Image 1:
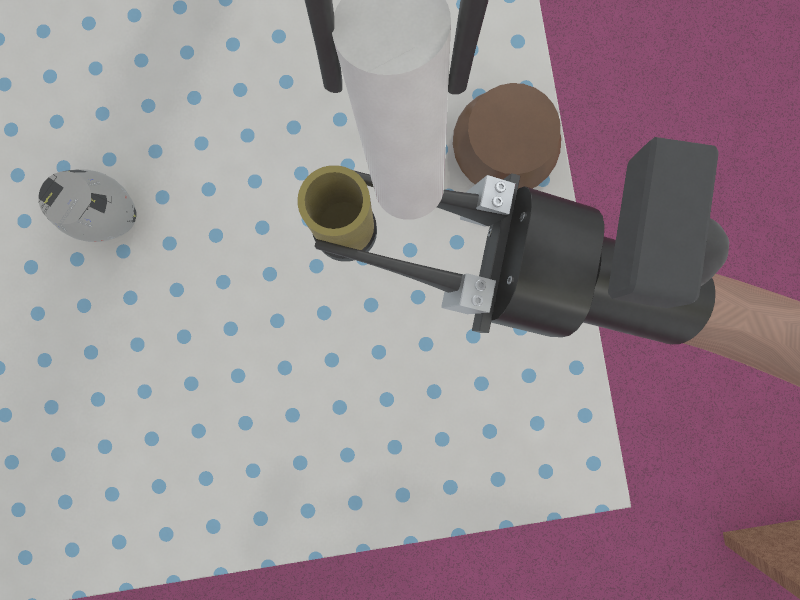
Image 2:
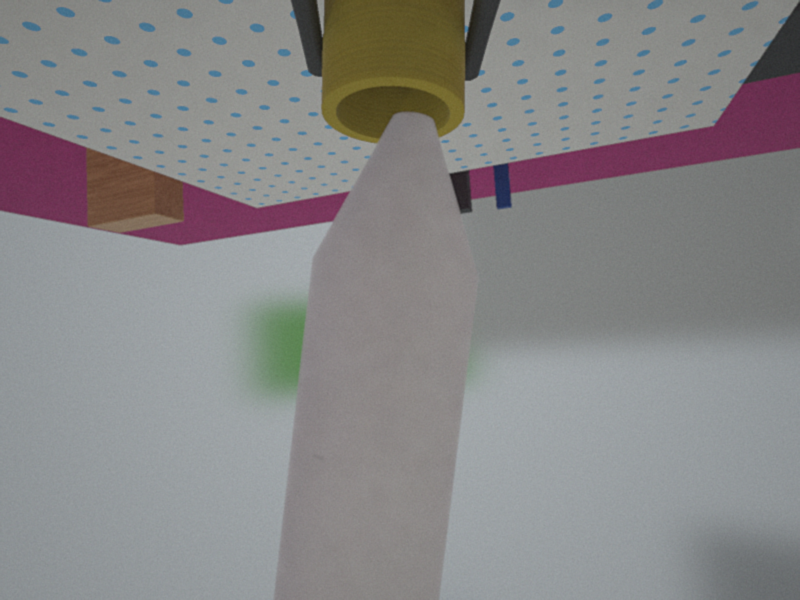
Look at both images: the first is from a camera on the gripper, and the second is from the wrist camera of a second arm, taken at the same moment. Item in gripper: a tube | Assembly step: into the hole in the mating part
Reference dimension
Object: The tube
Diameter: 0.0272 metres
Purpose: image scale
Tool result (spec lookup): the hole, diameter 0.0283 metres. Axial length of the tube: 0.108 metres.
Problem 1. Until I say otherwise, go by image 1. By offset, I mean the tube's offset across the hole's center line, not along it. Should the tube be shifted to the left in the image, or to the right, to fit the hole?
It should be shifted to the left.
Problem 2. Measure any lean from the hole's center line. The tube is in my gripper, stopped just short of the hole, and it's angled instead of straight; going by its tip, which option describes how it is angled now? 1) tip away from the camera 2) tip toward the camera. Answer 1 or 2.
2
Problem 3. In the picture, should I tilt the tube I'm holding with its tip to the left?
Yes
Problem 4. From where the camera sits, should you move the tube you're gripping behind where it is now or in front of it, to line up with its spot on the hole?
Behind
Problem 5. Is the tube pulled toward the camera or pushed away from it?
pulled
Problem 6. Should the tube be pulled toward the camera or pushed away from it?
pushed
